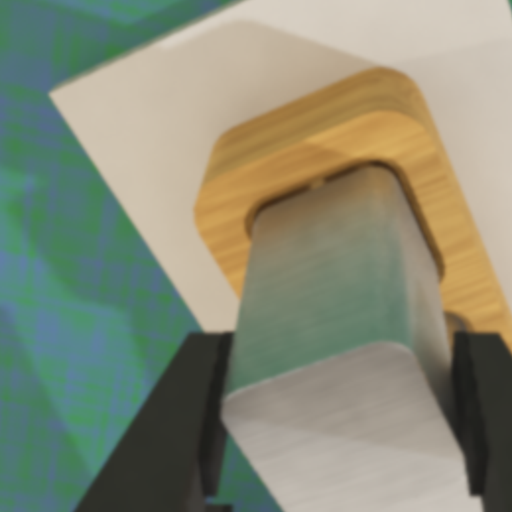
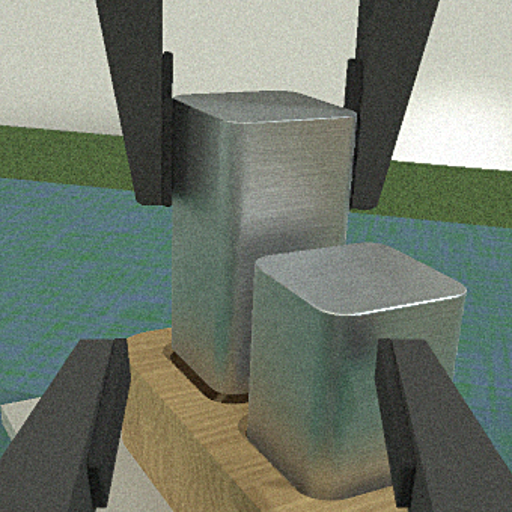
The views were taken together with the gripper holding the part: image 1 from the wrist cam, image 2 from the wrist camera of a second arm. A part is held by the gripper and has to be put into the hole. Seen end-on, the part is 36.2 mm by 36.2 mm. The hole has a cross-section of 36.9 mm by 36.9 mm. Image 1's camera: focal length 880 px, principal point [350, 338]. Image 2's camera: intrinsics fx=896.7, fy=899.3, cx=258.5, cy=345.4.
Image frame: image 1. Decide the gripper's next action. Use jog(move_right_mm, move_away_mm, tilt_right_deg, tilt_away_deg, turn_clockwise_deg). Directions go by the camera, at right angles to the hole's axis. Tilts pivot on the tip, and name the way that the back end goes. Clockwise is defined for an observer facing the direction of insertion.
jog(-0.1, 0.1, 0, 0, 0)

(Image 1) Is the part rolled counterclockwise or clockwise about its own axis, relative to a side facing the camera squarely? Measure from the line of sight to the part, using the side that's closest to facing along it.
Counterclockwise

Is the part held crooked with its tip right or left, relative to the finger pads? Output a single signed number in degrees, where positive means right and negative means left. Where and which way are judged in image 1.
0

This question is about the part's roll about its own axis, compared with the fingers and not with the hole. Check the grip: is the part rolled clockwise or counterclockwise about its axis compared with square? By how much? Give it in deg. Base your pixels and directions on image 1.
24° counterclockwise
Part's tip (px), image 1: [347, 250]
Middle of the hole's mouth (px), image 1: [346, 248]
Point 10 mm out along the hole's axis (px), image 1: [346, 270]
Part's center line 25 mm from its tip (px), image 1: [346, 308]
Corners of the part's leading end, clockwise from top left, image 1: [245, 216], [387, 158], [443, 283], [311, 332]
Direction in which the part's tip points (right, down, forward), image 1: [0.00, -0.58, 0.81]
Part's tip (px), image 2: [251, 357]
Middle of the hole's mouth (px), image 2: [251, 361]
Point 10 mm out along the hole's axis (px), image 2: [252, 327]
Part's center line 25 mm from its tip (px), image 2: [255, 271]
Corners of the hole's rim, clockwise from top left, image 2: [162, 345], [276, 325], [343, 377], [220, 404]
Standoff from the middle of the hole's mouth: 1.2 mm
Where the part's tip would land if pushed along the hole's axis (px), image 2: [251, 361]
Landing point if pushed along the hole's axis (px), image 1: [347, 248]
